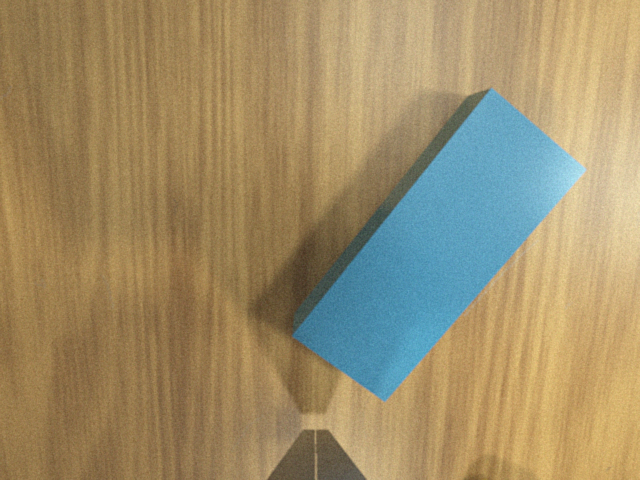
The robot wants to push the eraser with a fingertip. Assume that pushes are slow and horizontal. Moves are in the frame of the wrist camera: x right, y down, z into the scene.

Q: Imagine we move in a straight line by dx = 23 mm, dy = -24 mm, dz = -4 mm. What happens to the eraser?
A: It slides, and turns counterclockwise by about 15° (seen from above).
